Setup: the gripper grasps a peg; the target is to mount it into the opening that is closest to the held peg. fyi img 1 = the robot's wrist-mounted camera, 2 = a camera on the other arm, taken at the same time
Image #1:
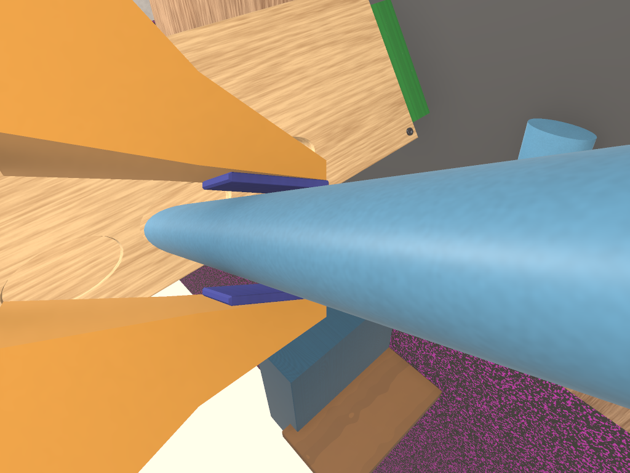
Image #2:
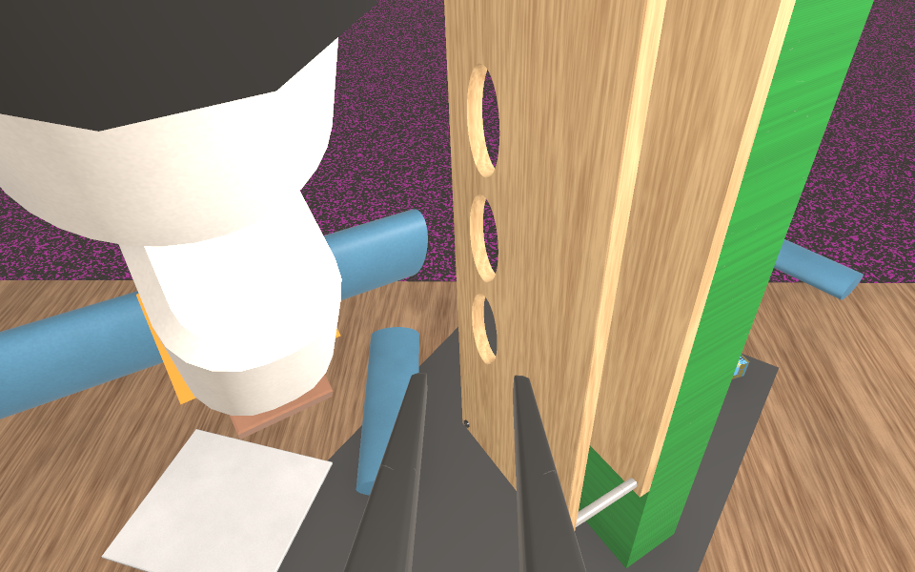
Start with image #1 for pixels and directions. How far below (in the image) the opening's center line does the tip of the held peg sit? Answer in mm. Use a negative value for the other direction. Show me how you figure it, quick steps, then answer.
Leading end at [204, 230], opening at [188, 210]
Gap along the axis ≈ 27.6 mm
Pushed straight in, it lands at [182, 231]
Its miss has a component of 20.1 px down in the image
Scale that way ≈ 2.53 px/mm
Offset = 20.1 / 2.53 = 7.9 mm
Final answer: 7.9
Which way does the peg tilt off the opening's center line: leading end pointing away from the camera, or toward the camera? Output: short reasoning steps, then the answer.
Leading end at [204, 230]
50 mm back along its center line: [263, 235]
If it were straight, that would be at [271, 228]
The difference has a component of 9.1 px toward the camera
At about 3.78 px/mm, that's 9.1 / 3.78 = 2.4 mm
Its back end leans asin(2.4 / 50) = 3° that way, so its leading end points away from the camera
Final answer: Away
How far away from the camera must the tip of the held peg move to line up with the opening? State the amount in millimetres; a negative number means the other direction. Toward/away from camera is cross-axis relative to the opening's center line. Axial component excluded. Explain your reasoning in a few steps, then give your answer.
Image #1: leading end at [204, 230], opening at [188, 210]
Image #2: leading end at [411, 244], opening at [483, 240]
Let g be the gap along the axis, d the offset away from image #1's camera, and s the offset downward in image #1
s ≈ 7.9 mm
In image #1 it looks 4.0 mm out along the axis: 0.28 g + 0.96 d - 0.08 s = 4.0
In image #2 it looks 25.0 mm out along the axis: 0.89 g + 0.4 d + 0.21 s = 25.0
Solving: g = 27.7 mm, d = -3.3 mm
Final answer: 3.3
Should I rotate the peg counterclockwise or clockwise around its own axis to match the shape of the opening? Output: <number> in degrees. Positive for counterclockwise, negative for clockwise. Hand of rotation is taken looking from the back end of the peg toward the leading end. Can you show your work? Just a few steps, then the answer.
Across its leading end, its midline runs from [204, 257] to [205, 203]
Matched to the opening, that would run from [217, 253] to [192, 206]
So it's rolled about 29° clockwise
Final answer: 29
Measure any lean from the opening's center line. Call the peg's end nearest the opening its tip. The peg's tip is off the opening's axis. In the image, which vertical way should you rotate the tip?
Down
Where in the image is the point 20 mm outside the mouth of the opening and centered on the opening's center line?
[204, 207]
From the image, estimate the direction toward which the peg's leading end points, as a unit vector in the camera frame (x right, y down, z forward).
[-0.50, -0.03, 0.86]
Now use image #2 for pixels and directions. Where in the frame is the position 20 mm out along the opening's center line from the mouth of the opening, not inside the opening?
[438, 258]
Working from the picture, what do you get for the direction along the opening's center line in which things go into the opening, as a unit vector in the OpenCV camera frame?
[0.85, -0.36, 0.39]
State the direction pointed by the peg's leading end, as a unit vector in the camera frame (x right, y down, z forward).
[0.85, -0.31, 0.42]
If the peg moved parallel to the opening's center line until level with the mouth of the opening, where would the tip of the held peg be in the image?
[474, 220]
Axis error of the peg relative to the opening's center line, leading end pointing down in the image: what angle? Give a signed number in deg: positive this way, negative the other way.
3
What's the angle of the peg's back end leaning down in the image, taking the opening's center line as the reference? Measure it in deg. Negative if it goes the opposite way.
-3
